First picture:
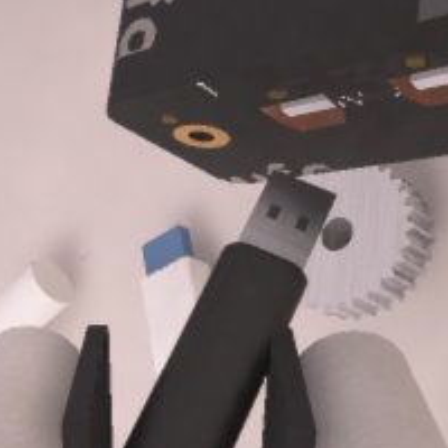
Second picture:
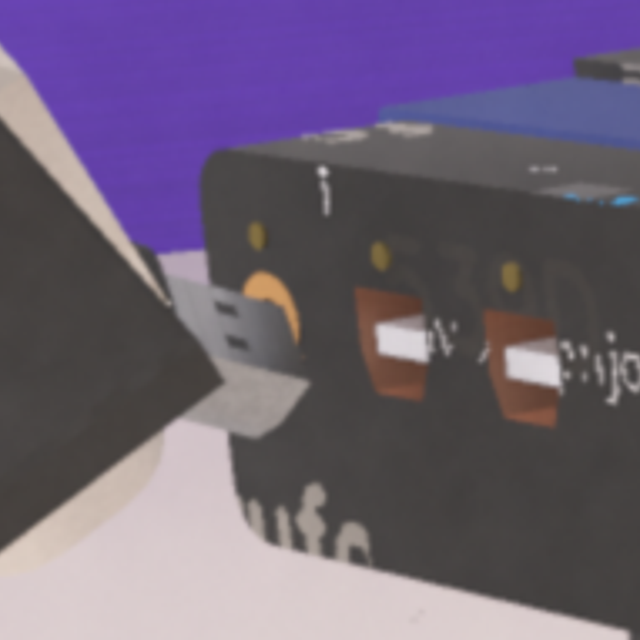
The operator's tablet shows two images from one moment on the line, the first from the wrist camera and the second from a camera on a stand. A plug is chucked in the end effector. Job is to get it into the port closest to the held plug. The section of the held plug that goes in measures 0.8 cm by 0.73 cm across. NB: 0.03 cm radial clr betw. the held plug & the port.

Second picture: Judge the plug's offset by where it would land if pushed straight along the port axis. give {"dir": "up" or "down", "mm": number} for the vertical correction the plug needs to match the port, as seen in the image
{"dir": "up", "mm": 0.7}
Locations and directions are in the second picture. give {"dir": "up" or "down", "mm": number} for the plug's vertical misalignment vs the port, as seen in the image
{"dir": "down", "mm": 0.7}
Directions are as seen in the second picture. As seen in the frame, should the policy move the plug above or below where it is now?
Above
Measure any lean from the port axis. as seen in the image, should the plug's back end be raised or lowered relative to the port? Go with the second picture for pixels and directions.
it should be lowered.
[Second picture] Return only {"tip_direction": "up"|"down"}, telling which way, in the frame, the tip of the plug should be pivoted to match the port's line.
{"tip_direction": "up"}
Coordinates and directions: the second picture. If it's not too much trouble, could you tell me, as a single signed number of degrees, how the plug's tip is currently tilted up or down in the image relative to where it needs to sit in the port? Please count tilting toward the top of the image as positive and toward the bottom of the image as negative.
-23.1°
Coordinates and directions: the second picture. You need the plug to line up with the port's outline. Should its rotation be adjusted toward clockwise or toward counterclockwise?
It should be adjusted toward counterclockwise.
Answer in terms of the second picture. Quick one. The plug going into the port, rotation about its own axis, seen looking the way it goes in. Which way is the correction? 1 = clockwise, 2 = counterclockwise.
2
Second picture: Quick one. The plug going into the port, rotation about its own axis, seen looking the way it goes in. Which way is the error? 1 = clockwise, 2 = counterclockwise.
1
